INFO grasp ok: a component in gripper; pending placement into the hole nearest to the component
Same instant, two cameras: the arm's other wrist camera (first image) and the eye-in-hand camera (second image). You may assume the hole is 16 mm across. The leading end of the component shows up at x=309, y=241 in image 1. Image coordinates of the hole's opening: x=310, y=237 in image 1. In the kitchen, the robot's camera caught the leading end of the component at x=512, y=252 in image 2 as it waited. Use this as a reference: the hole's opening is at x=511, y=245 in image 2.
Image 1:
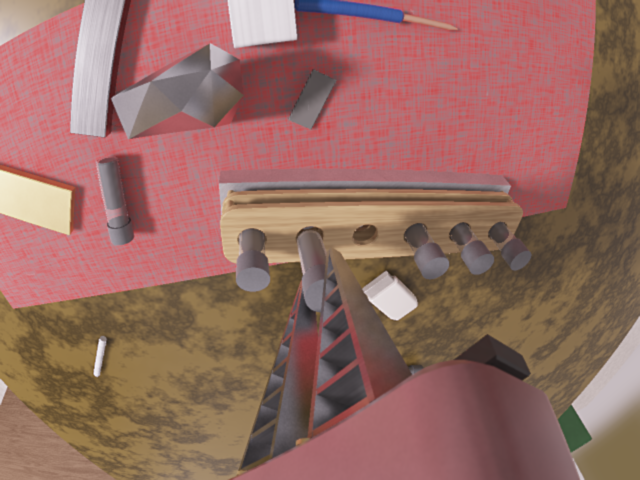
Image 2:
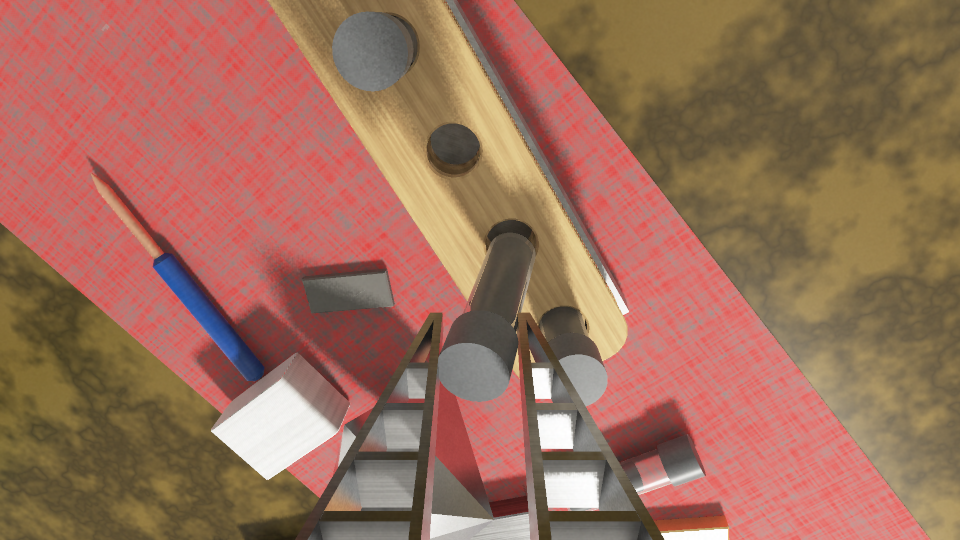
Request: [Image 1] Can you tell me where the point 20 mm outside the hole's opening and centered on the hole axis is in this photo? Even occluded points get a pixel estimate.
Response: x=315, y=260

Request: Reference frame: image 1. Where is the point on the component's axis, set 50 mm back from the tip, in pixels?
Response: x=322, y=287

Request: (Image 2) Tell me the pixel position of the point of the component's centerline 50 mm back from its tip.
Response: x=479, y=353

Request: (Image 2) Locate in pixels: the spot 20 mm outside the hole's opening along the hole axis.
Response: x=514, y=268

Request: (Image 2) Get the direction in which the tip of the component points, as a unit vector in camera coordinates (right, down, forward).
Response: [0.20, -0.51, 0.84]

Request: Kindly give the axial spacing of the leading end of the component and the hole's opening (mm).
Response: 3.4 mm

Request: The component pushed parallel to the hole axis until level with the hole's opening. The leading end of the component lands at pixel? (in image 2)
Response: x=511, y=248

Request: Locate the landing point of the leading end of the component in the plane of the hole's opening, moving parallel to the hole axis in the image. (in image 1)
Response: x=308, y=237

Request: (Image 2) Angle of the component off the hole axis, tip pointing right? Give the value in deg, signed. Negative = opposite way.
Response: 13

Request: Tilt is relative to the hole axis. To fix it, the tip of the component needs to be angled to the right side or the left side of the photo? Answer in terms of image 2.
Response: It needs to be angled to the left side.

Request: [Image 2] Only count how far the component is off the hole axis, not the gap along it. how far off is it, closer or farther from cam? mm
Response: farther, 1.1 mm

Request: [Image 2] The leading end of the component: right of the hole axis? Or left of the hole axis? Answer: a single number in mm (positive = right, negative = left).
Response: 0.1

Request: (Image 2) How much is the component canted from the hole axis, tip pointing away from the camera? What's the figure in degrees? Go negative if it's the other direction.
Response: -8

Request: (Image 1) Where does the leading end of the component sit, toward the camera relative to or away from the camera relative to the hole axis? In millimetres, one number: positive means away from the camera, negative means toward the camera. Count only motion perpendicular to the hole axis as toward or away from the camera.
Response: -0.5
